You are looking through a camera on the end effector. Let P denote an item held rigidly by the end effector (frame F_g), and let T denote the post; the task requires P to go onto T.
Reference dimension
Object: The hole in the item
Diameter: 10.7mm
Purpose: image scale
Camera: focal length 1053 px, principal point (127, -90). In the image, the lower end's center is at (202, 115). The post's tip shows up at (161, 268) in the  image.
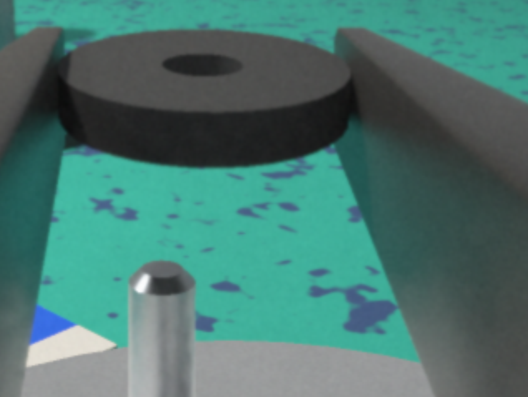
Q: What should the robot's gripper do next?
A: Swing the item's upper end 4° farther from the camera, pivoting on its lower end. Move the item 5.3 mm left and 2.5 mm farther from the camera. Then push it straight on.
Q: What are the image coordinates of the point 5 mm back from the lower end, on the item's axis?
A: (202, 78)
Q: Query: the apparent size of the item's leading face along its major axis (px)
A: 290 px
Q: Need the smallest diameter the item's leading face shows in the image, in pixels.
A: 96 px
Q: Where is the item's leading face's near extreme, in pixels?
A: (205, 169)
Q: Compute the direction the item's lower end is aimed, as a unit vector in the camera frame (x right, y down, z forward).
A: [0.00, 0.99, 0.14]
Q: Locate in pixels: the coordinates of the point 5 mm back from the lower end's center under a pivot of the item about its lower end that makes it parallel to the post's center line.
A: (202, 77)
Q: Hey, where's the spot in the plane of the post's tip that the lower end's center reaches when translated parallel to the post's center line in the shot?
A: (201, 277)
